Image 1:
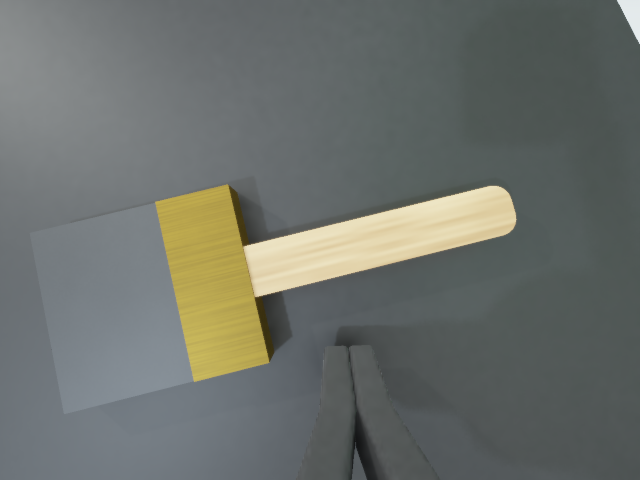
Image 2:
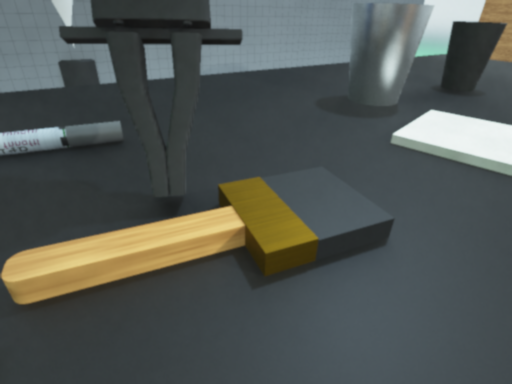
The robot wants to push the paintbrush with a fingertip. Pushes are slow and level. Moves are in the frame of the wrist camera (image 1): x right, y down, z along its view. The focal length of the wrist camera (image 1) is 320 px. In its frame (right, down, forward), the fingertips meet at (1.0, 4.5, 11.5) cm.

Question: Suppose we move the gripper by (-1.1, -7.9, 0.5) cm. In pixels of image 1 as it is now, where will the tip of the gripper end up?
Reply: (317, 150)

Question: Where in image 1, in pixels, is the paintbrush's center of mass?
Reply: (231, 276)

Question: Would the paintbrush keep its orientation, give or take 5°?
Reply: No.
